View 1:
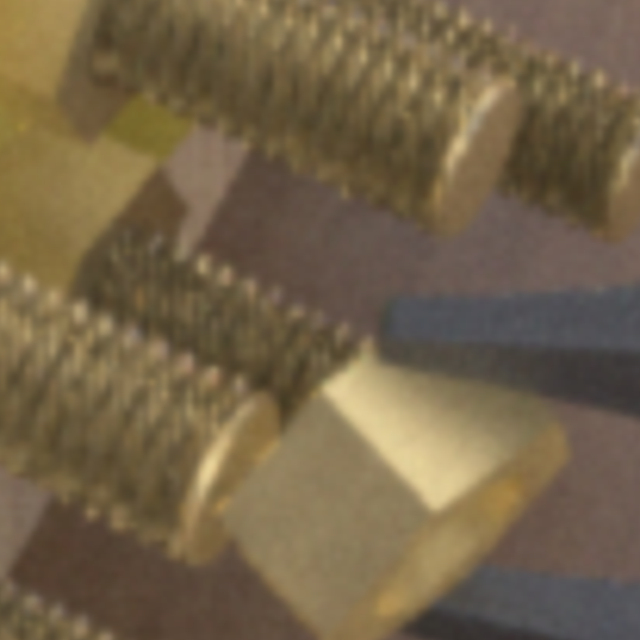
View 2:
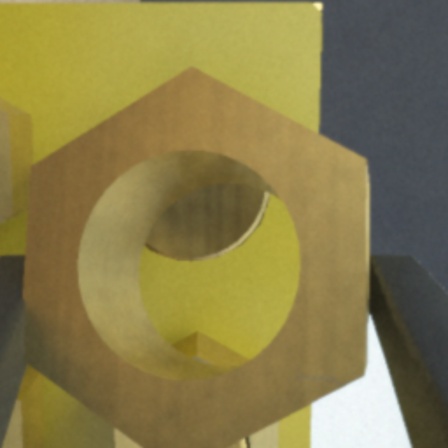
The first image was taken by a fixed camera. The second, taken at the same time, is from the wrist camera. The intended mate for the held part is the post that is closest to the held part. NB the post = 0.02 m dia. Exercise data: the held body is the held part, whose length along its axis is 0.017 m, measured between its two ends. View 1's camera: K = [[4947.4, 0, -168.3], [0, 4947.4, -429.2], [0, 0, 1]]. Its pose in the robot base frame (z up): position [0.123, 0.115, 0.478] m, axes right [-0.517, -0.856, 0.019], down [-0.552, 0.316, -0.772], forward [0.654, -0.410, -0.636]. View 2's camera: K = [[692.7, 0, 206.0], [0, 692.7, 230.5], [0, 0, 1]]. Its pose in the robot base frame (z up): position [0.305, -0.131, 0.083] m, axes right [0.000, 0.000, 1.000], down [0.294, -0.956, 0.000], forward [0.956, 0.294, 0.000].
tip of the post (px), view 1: (235, 483)
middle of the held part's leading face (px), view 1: (337, 424)
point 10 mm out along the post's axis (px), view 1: (320, 526)
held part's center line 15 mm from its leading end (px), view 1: (437, 531)
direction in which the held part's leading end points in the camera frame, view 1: [-0.64, -0.66, 0.40]
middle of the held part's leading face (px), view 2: (225, 273)
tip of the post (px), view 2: (190, 184)
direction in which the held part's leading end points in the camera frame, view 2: [0.24, 0.11, 0.96]
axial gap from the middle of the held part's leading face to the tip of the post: 6.3 mm
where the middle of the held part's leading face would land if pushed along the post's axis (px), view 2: (223, 262)
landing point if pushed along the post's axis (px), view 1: (284, 398)

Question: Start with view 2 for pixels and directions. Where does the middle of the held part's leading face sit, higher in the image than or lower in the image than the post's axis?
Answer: lower

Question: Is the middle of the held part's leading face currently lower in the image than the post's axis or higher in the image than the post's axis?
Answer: lower

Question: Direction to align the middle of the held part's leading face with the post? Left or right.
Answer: left

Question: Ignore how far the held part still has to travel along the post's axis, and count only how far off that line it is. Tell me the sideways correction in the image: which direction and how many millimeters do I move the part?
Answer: Left, 4.1 mm

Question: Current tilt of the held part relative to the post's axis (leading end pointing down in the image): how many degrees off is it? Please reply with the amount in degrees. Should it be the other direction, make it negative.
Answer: 15

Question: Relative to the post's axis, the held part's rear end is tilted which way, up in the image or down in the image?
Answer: up

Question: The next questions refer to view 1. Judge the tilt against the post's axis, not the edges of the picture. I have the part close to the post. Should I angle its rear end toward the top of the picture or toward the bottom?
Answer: Top

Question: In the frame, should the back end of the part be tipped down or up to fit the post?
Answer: up
